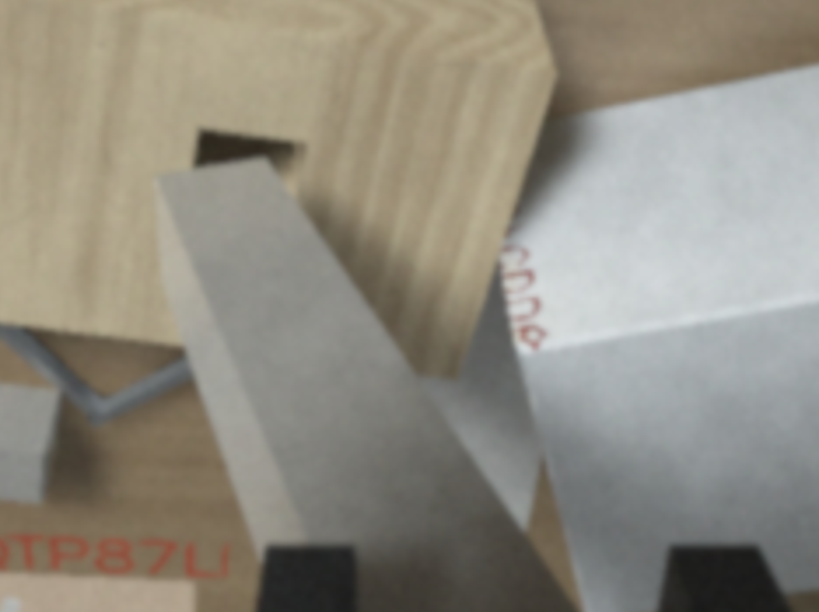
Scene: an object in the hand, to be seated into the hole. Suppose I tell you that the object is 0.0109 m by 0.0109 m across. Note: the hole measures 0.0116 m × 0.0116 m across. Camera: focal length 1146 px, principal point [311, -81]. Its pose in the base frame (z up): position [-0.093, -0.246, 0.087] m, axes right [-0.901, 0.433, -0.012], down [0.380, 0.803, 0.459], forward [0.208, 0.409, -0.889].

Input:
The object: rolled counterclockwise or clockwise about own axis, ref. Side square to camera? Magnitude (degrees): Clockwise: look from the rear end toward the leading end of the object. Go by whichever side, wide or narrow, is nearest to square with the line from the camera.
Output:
Clockwise, 21 degrees
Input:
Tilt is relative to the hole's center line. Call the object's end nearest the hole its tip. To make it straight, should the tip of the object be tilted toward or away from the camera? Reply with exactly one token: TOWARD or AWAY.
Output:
TOWARD
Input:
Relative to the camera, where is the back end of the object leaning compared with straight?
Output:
Toward the camera
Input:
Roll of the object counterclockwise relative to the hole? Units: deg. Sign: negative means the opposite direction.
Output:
10
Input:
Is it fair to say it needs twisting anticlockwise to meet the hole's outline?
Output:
No
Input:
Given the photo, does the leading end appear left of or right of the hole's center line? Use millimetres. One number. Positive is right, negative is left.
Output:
-3
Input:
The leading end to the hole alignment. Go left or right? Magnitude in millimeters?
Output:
Right, 3 mm
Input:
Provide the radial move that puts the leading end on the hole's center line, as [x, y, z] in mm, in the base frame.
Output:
[-0.2, 5.2, 0.0]
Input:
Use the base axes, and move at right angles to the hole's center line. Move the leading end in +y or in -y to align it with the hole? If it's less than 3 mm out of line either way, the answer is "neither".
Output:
+y
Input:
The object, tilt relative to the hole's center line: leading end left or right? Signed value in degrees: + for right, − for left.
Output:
-15
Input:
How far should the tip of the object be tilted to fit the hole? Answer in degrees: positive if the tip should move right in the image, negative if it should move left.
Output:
+15°
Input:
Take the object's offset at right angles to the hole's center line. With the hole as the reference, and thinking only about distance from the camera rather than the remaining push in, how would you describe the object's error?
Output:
Closer to the camera than the target
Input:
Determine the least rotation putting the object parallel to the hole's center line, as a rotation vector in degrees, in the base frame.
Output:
[-8, 23, 0]
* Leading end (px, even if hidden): [212, 216]
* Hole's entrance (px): [245, 177]
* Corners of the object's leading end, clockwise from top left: [160, 178], [257, 163], [262, 253], [167, 270]
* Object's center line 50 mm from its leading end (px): [396, 582]
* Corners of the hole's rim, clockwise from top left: [198, 127], [307, 142], [290, 225], [185, 211]
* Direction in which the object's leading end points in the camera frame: [-0.29, -0.16, 0.94]
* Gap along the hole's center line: 11 mm
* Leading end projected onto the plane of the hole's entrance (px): [221, 143]
